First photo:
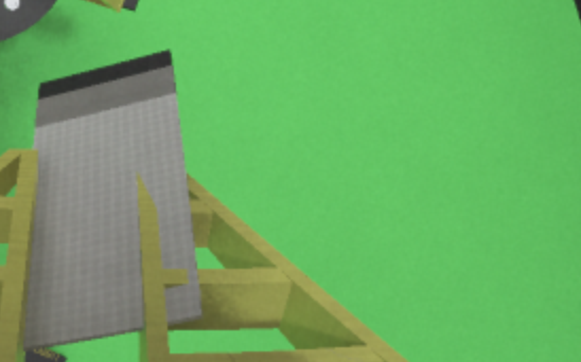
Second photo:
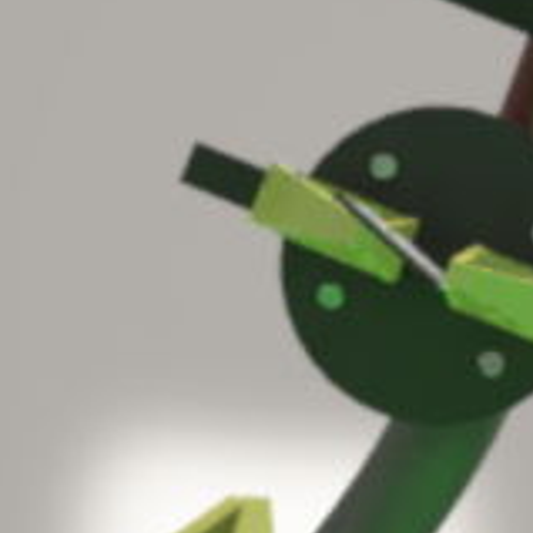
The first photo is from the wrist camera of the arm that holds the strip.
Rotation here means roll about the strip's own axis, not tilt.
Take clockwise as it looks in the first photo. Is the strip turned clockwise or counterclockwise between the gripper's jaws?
Counterclockwise
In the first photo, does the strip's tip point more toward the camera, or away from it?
Away
